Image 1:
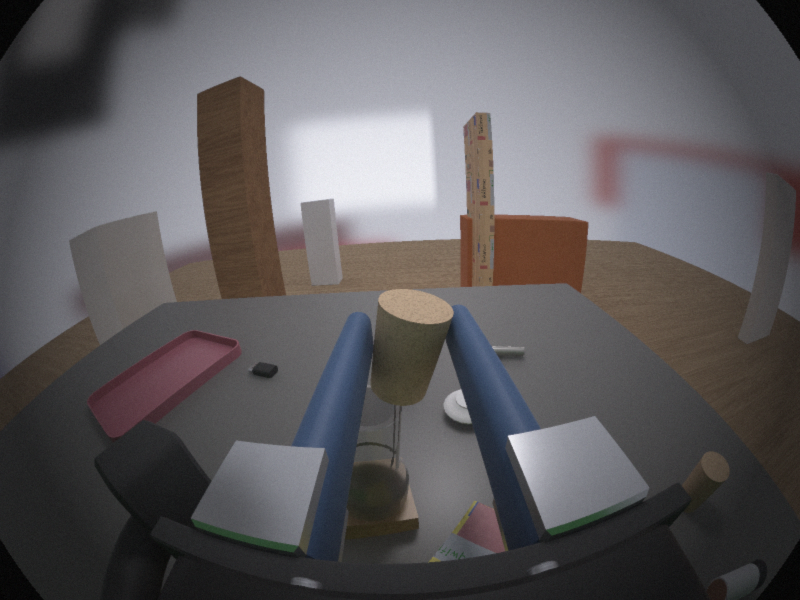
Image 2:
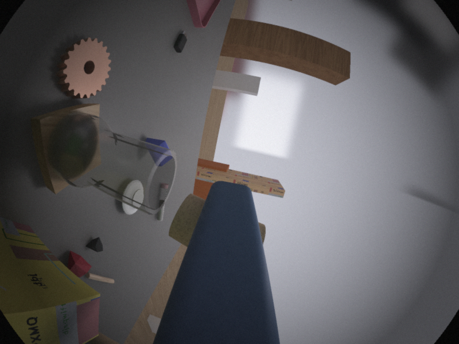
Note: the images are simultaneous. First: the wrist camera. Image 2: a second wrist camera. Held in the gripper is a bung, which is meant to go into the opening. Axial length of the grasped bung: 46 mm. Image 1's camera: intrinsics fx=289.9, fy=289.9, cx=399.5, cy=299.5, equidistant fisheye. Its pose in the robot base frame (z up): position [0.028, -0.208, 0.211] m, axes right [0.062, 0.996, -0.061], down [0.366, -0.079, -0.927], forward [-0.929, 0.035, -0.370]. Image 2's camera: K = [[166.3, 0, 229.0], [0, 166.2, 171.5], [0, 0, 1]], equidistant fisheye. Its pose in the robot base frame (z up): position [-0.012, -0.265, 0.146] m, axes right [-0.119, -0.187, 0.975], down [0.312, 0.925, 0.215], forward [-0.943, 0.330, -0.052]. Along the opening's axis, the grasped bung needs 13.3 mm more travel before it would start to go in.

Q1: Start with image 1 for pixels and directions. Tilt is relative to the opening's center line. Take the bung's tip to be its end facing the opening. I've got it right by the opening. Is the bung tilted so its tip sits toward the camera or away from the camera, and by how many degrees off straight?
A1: Tip away from the camera, 4°
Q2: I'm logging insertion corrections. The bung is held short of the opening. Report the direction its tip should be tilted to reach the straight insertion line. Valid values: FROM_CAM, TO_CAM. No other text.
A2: TO_CAM
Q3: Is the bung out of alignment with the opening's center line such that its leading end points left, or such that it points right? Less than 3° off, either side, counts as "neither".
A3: Left
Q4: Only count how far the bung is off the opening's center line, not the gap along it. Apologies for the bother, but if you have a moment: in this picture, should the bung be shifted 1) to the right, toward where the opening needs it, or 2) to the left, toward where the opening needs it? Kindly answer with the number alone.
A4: 2
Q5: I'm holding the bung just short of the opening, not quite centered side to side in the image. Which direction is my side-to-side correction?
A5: Leftward.
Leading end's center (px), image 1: (398, 385)
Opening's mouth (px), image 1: (366, 405)
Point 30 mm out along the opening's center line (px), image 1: (364, 357)
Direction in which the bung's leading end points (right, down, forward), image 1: [-0.17, 0.90, 0.41]
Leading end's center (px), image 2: (180, 215)
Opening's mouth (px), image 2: (163, 183)
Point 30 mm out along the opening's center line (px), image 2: (215, 201)
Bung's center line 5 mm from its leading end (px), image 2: (188, 219)
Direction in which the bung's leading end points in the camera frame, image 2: [-0.90, -0.43, 0.03]
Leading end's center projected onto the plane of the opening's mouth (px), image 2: (160, 207)
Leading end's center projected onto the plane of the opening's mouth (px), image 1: (397, 405)
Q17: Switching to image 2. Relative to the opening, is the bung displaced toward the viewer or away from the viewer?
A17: Away from the viewer
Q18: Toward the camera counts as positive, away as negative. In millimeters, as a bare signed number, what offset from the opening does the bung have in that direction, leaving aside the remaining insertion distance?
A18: -9.5
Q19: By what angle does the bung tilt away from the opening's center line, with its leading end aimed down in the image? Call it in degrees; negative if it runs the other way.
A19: -8
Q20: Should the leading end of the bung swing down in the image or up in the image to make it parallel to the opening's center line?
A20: Down
